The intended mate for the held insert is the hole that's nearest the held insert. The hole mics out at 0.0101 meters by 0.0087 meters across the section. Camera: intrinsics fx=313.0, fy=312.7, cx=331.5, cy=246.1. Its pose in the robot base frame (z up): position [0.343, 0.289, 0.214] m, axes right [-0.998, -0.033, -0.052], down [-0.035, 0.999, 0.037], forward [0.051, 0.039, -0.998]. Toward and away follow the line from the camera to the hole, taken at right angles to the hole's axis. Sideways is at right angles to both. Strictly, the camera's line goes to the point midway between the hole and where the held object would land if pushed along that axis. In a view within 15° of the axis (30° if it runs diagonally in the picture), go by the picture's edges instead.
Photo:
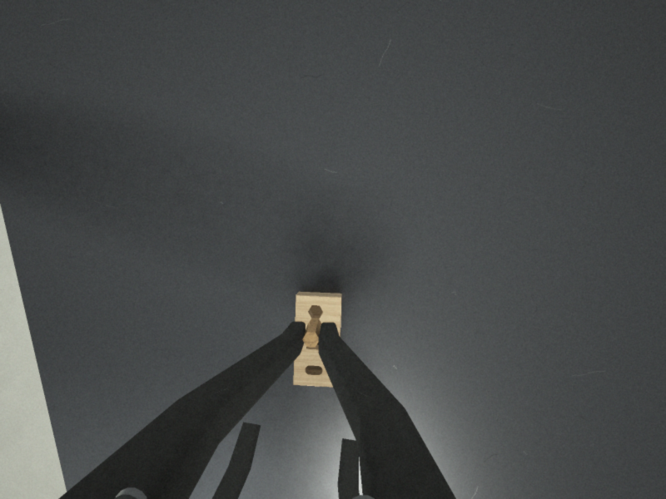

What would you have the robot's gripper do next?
Move the held insert 2.5 mm left and 1.9 mm toward the camera. Then guide it straight in.

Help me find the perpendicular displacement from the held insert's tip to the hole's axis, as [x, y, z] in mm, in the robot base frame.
[1.7, -2.7, 0.0]

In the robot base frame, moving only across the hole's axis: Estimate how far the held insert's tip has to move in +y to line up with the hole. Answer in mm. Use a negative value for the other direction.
-2.7

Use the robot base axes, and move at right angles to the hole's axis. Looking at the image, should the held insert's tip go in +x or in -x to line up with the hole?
+x

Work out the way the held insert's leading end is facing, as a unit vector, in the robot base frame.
[0.03, 0.00, -1.00]

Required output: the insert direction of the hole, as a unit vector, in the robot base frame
[0.00, 0.00, -1.00]

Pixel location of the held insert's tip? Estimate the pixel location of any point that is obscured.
(314, 324)

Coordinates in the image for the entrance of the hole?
(315, 312)

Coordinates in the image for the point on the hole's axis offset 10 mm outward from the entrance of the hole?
(313, 315)

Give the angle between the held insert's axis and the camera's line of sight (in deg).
17°

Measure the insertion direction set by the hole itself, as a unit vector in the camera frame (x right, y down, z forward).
[0.05, -0.04, 1.00]

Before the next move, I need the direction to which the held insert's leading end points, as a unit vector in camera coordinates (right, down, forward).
[0.02, -0.04, 1.00]

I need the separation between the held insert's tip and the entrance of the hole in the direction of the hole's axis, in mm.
19.0 mm

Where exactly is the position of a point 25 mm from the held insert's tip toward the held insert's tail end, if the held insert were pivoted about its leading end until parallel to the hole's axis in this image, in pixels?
(309, 338)

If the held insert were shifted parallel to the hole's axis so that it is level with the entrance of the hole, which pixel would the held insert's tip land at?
(318, 316)

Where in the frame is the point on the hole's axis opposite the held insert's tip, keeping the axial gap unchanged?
(312, 319)
